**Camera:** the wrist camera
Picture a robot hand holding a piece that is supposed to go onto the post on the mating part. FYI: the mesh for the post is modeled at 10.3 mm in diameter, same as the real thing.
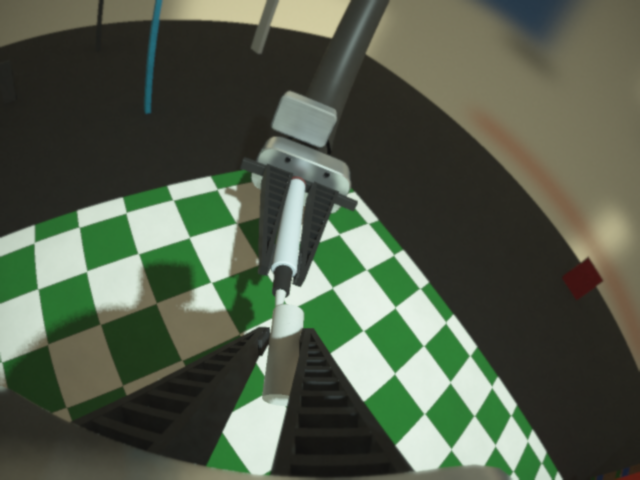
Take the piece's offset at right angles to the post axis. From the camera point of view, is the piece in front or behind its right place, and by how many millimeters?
Behind, 2.2 mm
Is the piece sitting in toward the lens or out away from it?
out
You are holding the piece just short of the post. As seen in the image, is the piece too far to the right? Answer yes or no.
Yes
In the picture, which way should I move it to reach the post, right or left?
left
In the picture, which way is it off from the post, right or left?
right
